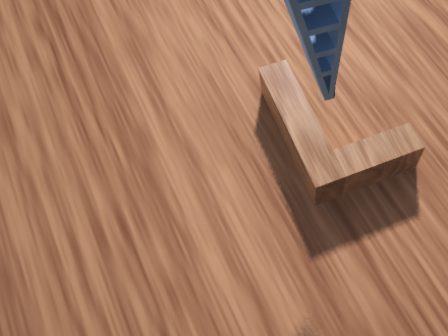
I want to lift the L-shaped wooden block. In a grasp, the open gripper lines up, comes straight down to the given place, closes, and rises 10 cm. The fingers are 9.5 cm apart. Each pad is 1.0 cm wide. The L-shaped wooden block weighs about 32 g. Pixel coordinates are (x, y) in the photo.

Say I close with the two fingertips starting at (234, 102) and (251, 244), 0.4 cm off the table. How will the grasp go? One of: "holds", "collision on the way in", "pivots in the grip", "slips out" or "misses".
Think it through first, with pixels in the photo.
Way in: clear.
Between the pads: nothing. They close 1.5 cm to the side of it.
Answer: misses
